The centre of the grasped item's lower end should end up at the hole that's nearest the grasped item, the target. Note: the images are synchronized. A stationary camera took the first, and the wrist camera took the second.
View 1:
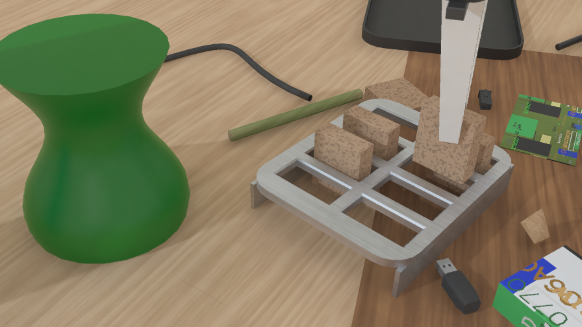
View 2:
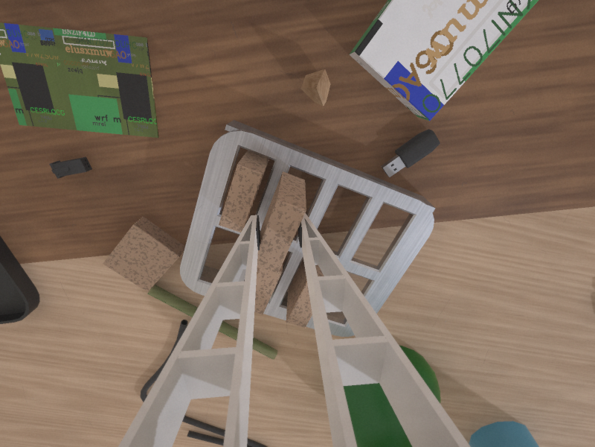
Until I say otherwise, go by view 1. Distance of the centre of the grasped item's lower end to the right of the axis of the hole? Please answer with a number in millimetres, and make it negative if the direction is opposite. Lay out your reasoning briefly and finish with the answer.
Leading end at (442, 167), hole at (436, 173)
Gap along the axis ≈ 0.5 mm
Pushed straight in, it lands at (441, 168)
Its miss has a component of 4.4 px to the right
Scale that way ≈ 1.59 px/mm
Offset = 4.4 / 1.59 = 2.8 mm
Final answer: 2.8
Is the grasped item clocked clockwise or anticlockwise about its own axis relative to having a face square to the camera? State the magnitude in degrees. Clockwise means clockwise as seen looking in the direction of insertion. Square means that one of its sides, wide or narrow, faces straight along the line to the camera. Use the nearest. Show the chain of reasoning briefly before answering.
Across its leading end, its midline runs from (418, 156) to (466, 179)
Square to the camera, that would run from (414, 162) to (470, 173)
So it's rolled about 25° clockwise
Final answer: clockwise, 25 degrees
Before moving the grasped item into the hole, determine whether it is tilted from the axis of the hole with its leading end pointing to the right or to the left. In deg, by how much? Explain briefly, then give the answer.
Leading end at (442, 167)
10 mm back along its center line: (444, 155)
If it were straight, that would be at (444, 155)
The difference has a component of 0.1 px to the right
At about 1.61 px/mm, that's 0.1 / 1.61 = 0.1 mm
Its rear end leans asin(0.1 / 10) = 1° that way, so its leading end points to the left
Final answer: left, 1 degree
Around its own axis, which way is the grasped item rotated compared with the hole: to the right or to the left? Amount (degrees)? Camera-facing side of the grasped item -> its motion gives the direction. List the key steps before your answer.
Across its leading end, its midline runs from (418, 156) to (466, 179)
Matched to the hole, that would run from (418, 156) to (466, 179)
So it's rolled about 0°
Final answer: 0 degrees
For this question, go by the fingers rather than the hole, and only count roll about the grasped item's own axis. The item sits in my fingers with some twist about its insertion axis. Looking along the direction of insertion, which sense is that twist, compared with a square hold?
Clockwise
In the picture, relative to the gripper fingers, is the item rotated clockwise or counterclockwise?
It's rotated clockwise.
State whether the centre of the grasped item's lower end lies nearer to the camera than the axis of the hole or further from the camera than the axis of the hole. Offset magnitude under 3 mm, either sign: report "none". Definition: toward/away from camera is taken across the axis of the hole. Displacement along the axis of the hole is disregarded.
further
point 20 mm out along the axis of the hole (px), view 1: (441, 147)
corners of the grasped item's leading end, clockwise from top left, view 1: (413, 160), (423, 152), (471, 175), (461, 184)
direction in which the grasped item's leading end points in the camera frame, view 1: [-0.02, 0.80, 0.60]
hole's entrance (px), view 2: (293, 206)
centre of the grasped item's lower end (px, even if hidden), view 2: (282, 203)
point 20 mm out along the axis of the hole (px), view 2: (292, 221)
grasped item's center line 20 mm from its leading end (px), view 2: (280, 217)
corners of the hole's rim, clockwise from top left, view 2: (290, 167), (323, 180), (295, 241), (265, 231)
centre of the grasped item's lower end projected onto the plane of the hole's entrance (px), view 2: (282, 203)
